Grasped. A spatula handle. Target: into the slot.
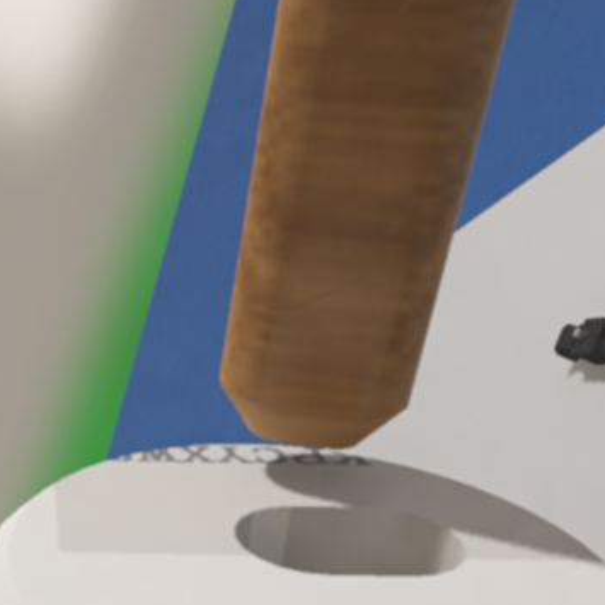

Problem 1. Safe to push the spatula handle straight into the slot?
Not yet. Swing the spatula handle's tail end 2 degrees left, pivoting on its leading end. Twist it 13 degrees counterclockwise, as seen from its tail end. Move the spatula handle 5 mm right and 13 mm to the near side. Then guide it straight in.
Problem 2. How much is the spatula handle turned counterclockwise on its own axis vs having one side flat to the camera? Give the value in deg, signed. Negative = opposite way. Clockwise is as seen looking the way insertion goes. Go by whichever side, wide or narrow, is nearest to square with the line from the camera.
5
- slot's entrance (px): (347, 539)
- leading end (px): (303, 432)
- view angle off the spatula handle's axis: 68 degrees
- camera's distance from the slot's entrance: 8.1 cm
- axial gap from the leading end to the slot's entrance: 3 mm
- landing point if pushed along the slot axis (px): (298, 465)
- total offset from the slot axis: 14 mm
